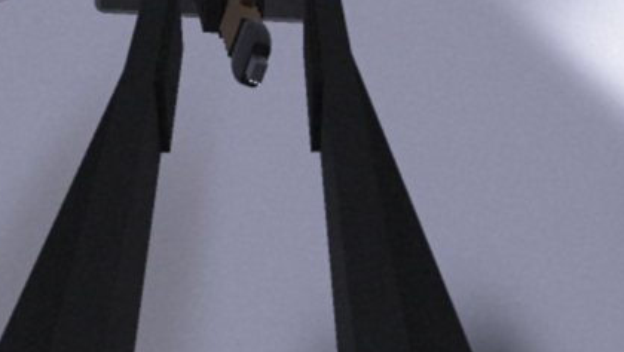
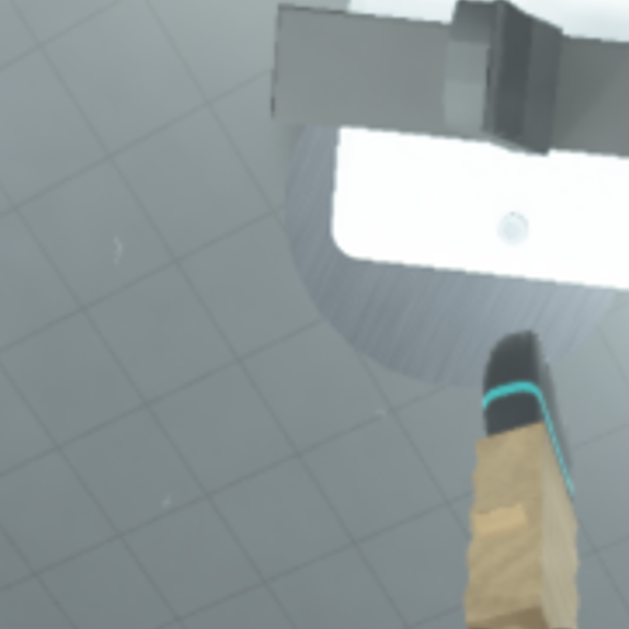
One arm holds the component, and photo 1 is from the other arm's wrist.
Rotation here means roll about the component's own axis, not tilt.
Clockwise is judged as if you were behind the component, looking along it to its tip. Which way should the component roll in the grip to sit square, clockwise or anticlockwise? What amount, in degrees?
16 degrees clockwise
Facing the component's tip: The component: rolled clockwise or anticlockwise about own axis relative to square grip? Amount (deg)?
16 degrees clockwise
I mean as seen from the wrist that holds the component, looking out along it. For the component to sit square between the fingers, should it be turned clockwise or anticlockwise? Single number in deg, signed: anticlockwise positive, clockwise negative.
-16
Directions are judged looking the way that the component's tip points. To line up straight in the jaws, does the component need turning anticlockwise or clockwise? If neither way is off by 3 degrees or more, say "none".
clockwise
